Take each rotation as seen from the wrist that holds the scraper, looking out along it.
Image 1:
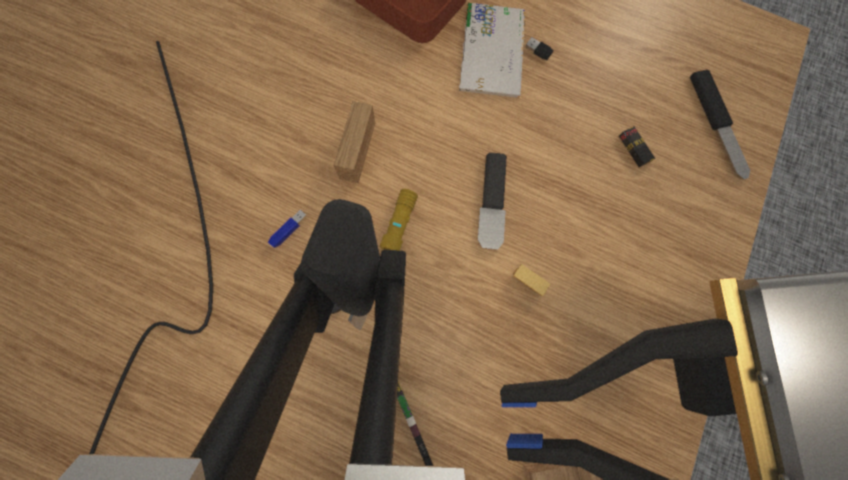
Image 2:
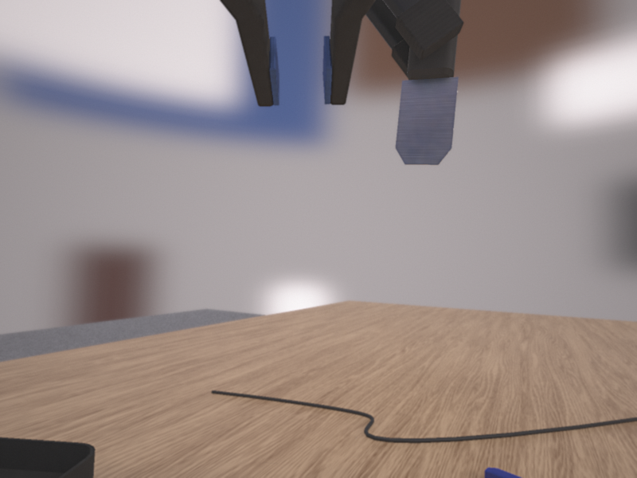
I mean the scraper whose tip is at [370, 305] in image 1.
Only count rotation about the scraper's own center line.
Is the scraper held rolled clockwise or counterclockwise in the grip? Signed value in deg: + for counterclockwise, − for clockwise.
-14.6
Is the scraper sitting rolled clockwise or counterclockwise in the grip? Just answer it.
Clockwise
